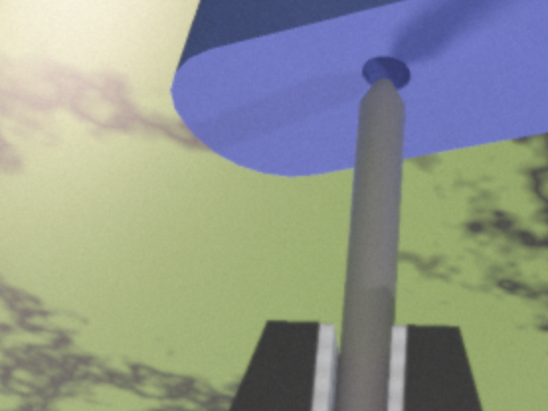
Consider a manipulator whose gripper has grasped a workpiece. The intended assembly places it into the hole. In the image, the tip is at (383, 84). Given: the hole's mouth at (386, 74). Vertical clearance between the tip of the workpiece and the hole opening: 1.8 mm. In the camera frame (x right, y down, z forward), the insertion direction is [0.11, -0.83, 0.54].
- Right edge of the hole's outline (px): (410, 78)
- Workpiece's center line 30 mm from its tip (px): (365, 363)
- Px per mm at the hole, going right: 9.9
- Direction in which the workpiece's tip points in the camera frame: [0.03, -0.87, 0.50]
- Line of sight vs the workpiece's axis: 52°
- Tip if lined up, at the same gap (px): (384, 87)
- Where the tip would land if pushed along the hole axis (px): (386, 70)
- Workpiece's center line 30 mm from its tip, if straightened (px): (333, 352)
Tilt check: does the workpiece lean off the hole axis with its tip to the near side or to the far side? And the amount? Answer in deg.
Near side, 2°
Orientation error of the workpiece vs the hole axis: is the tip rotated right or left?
Left
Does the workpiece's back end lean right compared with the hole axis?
Yes
